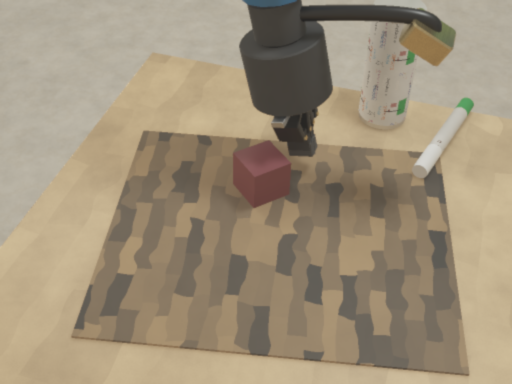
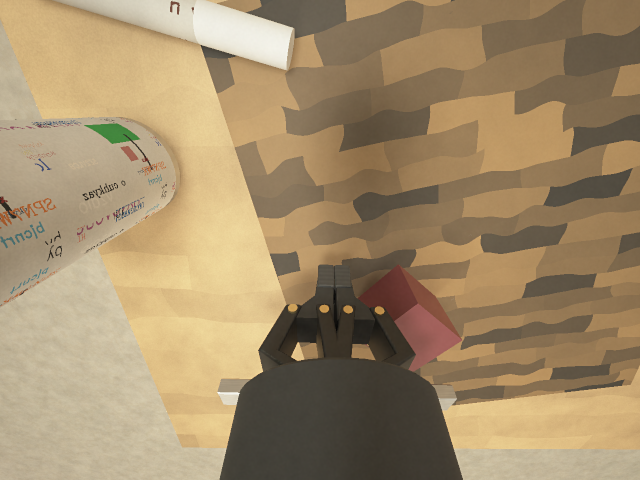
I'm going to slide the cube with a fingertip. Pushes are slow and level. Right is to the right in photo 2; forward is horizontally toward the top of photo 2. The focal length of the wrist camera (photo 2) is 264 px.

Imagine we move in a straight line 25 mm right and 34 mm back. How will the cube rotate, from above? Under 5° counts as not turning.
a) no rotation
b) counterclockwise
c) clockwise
b

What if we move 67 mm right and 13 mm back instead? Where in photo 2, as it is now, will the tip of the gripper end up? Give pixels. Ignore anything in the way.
(438, 297)
